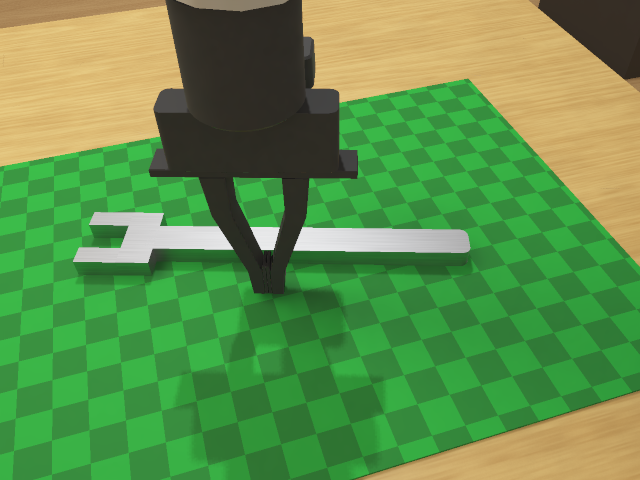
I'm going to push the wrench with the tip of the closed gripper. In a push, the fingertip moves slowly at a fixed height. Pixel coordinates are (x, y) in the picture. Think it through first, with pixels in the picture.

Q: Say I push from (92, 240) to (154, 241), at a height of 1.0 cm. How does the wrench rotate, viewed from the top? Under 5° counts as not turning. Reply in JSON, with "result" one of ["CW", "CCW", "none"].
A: Center of mass: (257, 244)
Looking along the push, its line passes 0.1 cm right of the center of mass.
That leaves almost no lever to turn it.
Answer: {"result": "none"}
